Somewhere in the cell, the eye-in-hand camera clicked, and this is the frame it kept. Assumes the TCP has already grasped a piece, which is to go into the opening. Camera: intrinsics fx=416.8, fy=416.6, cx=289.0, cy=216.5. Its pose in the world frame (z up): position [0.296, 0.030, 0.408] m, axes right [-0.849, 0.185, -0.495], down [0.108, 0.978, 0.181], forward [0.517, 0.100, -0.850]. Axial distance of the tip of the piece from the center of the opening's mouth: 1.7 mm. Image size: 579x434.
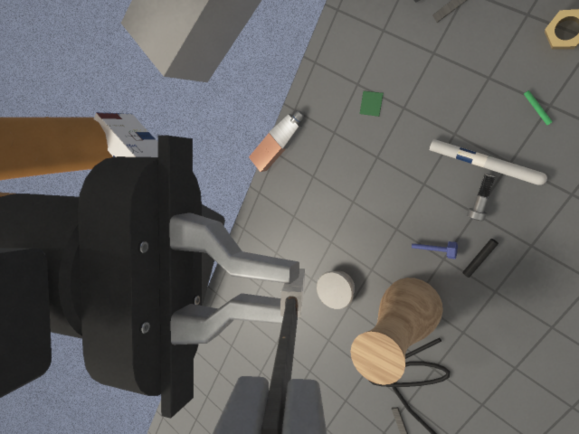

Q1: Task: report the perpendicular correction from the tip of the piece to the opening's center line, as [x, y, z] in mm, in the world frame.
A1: [0.9, 0.8, 0.4]
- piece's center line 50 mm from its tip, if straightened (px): [279, 367]
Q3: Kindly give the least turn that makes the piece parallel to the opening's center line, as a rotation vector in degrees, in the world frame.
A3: [2, 0, 1]
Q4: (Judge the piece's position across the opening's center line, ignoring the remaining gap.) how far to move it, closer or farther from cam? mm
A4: farther, 1.1 mm
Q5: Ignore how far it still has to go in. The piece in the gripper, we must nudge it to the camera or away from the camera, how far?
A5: Away from the camera, 1.1 mm.
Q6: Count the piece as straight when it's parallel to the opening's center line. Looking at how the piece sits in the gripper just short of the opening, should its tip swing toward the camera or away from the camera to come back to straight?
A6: Its tip should swing 2° away from the camera.
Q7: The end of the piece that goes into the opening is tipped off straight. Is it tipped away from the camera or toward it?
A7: toward
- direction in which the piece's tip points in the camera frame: [0.06, -0.16, 0.99]
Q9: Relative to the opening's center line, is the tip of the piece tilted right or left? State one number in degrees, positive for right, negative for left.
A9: -1
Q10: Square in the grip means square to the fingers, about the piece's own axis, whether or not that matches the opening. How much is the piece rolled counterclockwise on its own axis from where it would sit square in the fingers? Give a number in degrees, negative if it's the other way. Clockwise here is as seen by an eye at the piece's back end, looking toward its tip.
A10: 8
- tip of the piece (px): [292, 303]
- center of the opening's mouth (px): [290, 304]
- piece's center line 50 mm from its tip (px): [282, 375]
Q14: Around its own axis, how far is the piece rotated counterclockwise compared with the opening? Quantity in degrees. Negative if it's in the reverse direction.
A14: 8
